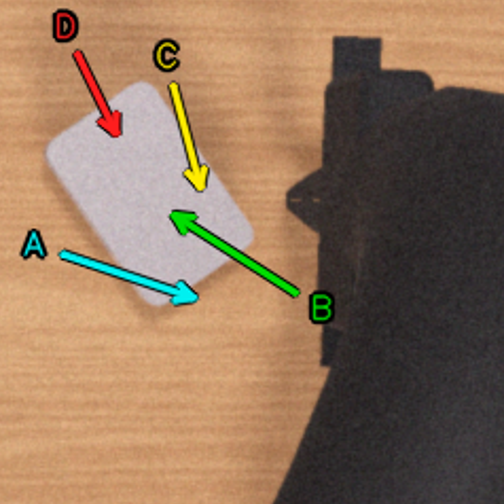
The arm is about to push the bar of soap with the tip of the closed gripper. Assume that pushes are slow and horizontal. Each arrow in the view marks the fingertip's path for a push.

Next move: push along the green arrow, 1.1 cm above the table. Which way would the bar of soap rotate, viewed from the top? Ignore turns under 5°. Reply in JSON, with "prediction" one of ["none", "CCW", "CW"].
{"prediction": "none"}
